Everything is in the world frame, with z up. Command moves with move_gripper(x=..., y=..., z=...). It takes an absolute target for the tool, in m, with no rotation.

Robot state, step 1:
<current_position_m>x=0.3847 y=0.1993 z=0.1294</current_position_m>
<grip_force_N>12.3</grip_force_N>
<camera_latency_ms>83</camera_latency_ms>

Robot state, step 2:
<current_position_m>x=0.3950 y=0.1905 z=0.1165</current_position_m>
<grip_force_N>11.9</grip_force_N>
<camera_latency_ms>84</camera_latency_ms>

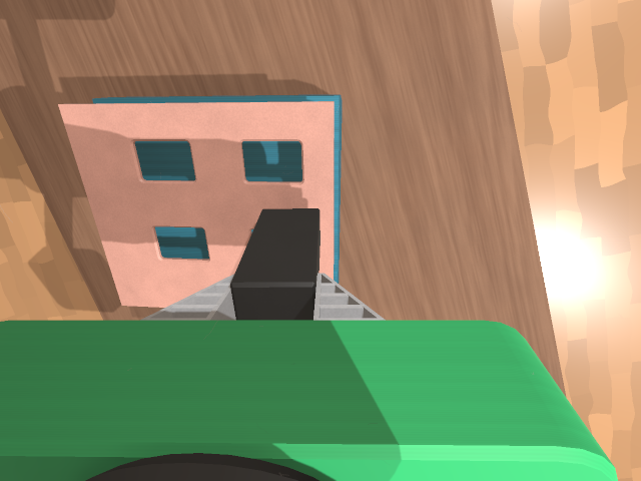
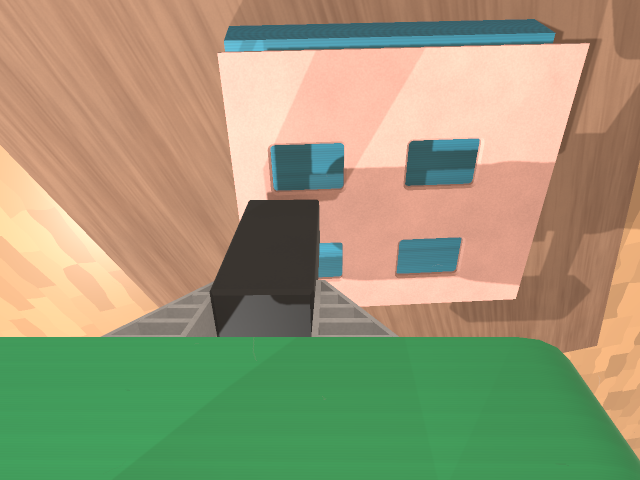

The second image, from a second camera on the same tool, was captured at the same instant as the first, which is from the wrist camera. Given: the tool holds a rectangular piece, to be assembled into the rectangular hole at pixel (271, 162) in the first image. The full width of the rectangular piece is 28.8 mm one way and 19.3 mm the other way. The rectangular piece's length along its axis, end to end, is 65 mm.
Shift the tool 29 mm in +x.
move_gripper(x=0.4240, y=0.1905, z=0.1165)
